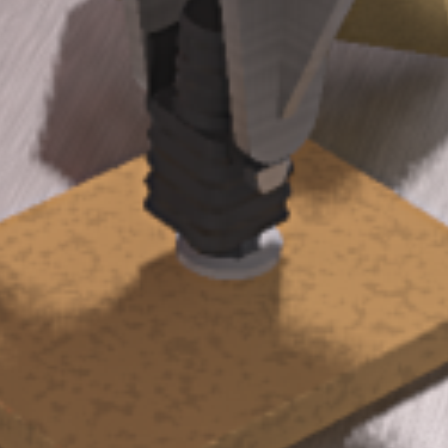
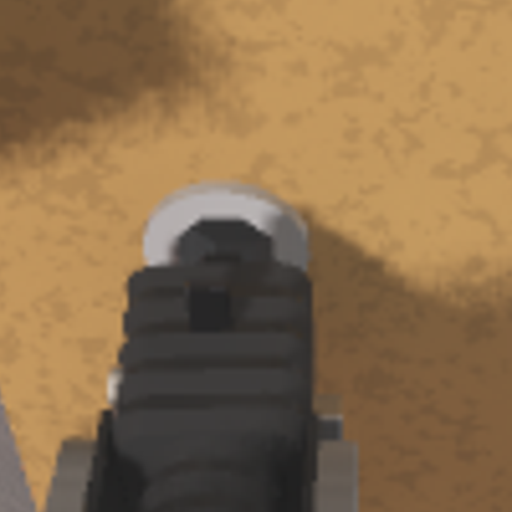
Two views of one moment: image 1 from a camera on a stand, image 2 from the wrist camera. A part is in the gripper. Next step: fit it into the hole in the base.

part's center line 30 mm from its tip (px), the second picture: x=213, y=507
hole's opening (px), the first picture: x=228, y=240
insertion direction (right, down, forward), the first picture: [-0.01, 0.76, 0.65]
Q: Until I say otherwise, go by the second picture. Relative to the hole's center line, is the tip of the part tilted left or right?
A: left
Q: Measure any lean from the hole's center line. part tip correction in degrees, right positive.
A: 3
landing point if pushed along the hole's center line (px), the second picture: x=226, y=272
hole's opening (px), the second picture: x=225, y=252
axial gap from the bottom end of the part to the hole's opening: 1.4 mm
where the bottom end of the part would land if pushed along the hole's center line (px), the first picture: x=213, y=246
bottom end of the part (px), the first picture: x=213, y=240
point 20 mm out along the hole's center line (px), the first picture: x=232, y=140
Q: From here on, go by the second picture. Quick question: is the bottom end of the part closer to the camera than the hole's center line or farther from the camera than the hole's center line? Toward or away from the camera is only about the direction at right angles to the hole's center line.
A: farther
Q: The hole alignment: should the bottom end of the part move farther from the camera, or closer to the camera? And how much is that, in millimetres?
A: closer, 3.2 mm
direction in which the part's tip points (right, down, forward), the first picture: [-0.04, 0.74, 0.67]
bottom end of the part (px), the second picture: x=225, y=281
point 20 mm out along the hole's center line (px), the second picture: x=208, y=395
